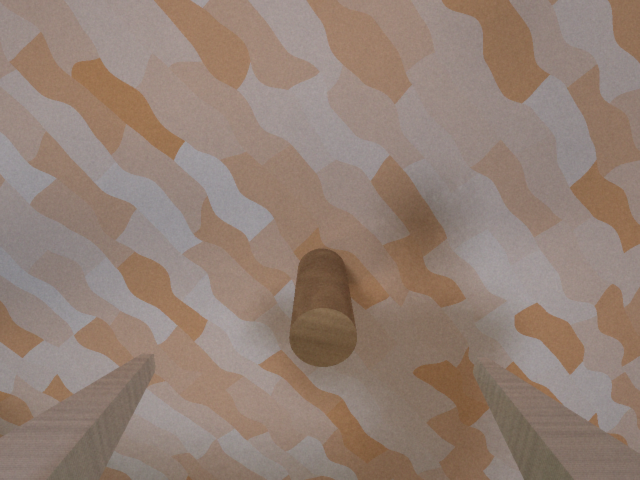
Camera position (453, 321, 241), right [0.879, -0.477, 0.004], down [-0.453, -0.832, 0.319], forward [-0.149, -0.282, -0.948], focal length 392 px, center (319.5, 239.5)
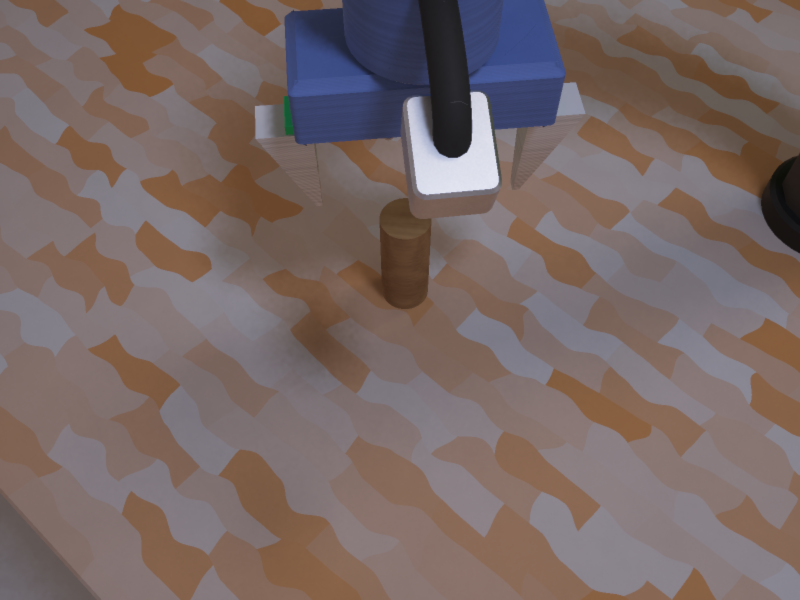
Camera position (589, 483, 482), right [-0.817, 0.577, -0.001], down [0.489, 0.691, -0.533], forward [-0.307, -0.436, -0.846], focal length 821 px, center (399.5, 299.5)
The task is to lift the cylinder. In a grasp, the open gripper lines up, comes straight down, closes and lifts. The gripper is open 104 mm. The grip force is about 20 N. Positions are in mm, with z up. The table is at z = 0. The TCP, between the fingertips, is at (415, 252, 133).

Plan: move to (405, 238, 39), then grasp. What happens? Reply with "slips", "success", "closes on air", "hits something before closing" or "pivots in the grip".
success

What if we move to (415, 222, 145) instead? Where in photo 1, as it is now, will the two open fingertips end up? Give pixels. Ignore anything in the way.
(197, 456) and (523, 459)

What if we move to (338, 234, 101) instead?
(68, 417) and (301, 419)

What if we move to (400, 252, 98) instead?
(159, 323) and (410, 326)

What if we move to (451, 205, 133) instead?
(321, 420) and (620, 423)

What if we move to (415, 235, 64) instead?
(229, 302) and (435, 305)

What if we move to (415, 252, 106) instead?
(182, 318) and (447, 321)

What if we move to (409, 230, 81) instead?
(217, 332) and (438, 335)
